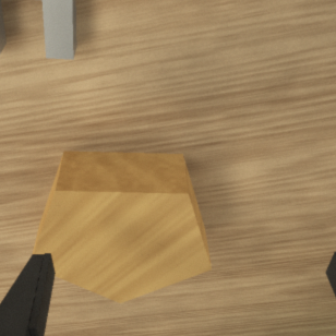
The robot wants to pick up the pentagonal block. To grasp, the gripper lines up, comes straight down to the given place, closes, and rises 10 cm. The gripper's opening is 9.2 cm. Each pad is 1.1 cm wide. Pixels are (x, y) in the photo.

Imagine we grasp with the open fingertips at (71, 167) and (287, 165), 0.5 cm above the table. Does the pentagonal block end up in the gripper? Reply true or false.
false
